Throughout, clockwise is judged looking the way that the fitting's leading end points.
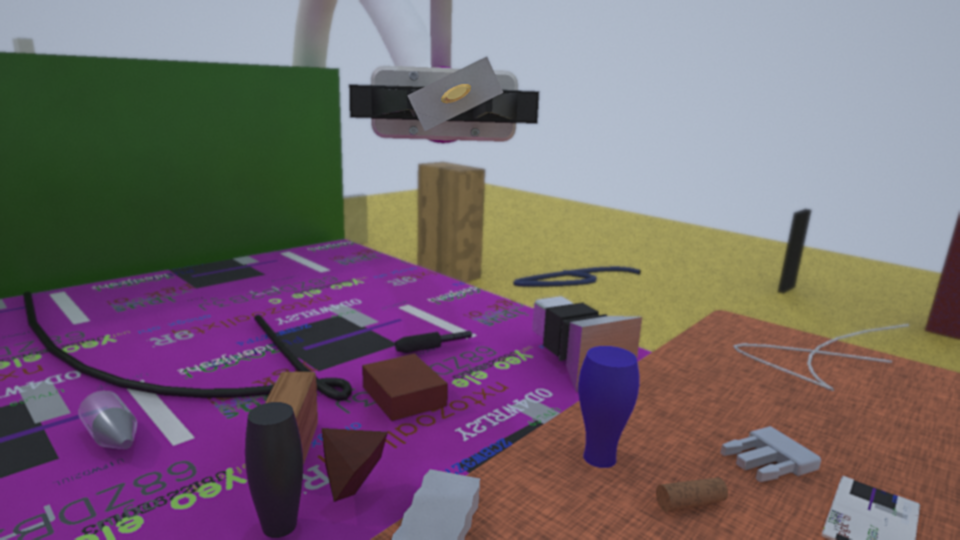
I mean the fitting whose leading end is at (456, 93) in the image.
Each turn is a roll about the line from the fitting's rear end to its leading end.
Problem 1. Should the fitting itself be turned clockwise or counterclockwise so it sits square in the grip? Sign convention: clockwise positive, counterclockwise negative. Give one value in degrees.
-27
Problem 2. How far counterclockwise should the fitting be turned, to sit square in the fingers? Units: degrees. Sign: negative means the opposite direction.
27
